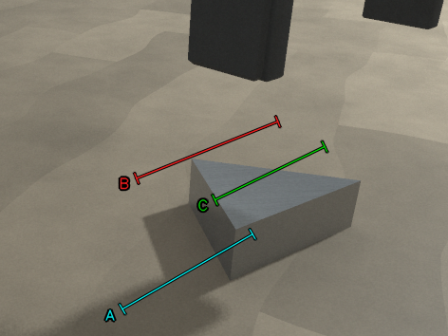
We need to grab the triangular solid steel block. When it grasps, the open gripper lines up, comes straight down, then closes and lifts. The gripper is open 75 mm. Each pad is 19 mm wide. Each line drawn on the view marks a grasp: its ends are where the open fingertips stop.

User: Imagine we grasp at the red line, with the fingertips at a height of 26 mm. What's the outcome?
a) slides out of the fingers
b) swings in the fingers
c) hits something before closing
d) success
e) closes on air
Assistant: e
